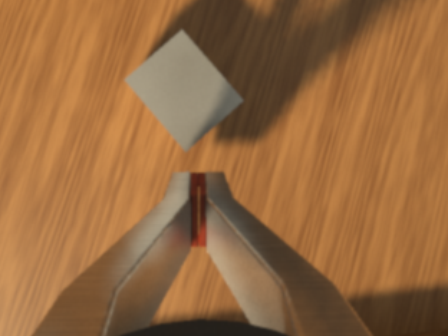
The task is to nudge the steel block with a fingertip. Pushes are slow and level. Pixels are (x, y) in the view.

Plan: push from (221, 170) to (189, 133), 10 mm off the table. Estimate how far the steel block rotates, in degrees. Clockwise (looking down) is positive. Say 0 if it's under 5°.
24
